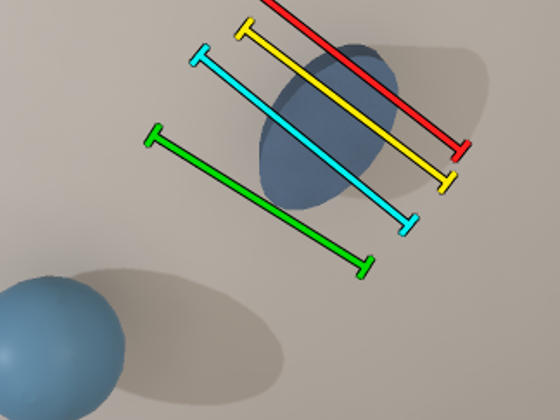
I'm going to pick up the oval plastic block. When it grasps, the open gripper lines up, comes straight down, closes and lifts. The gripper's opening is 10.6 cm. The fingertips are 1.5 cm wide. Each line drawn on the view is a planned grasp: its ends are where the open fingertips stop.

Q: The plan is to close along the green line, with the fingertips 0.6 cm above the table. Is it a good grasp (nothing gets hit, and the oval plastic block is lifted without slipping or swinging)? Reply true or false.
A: false
